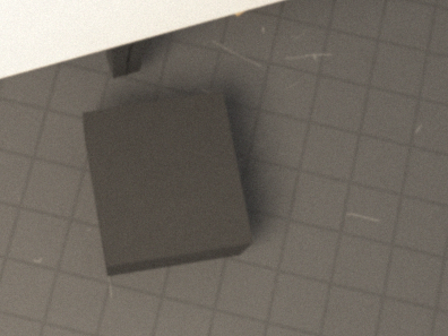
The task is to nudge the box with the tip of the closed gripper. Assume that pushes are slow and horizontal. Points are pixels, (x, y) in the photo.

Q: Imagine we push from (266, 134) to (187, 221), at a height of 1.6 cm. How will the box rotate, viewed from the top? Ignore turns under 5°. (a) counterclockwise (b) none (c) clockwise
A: c
